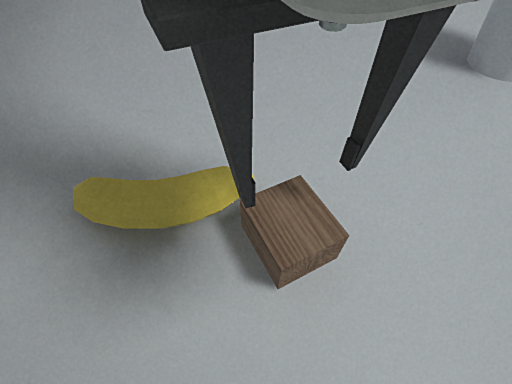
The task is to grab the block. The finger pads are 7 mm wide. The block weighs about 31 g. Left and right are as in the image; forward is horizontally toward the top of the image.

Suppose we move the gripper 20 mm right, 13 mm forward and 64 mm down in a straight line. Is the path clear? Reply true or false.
false
